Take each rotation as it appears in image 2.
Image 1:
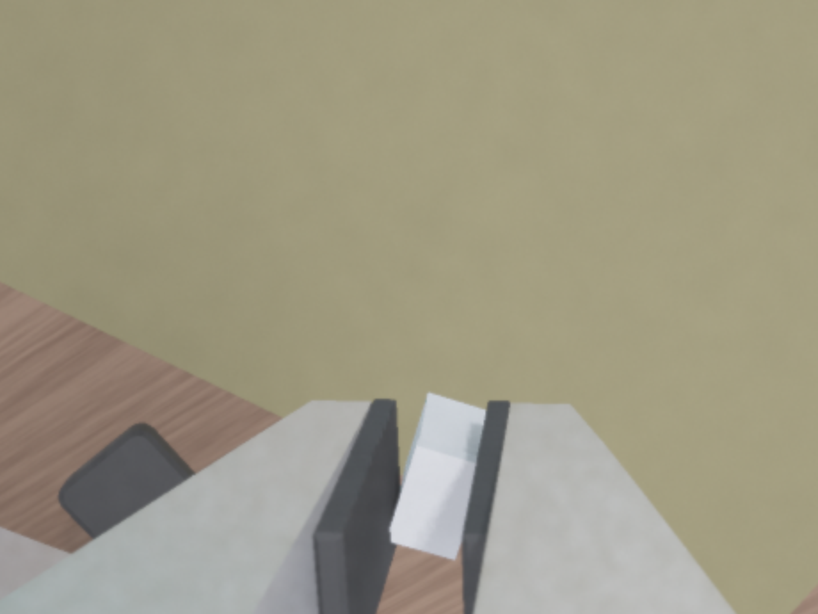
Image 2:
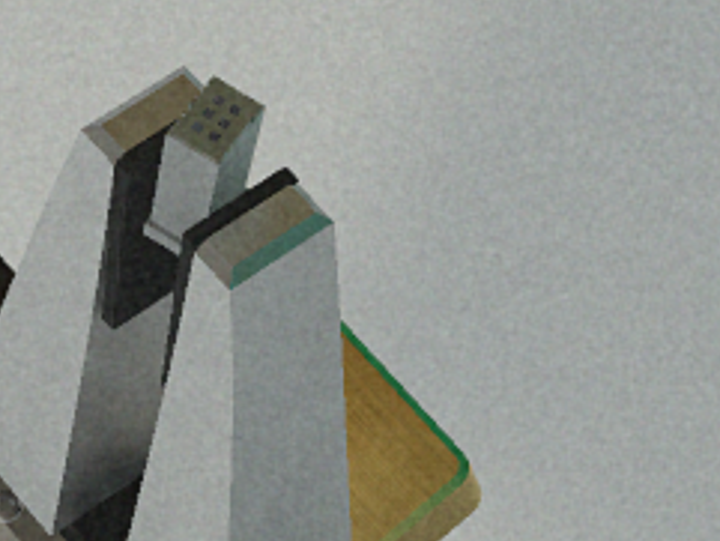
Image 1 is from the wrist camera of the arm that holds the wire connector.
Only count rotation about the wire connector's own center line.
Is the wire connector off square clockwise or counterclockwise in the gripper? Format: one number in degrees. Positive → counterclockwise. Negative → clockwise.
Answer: 18.3
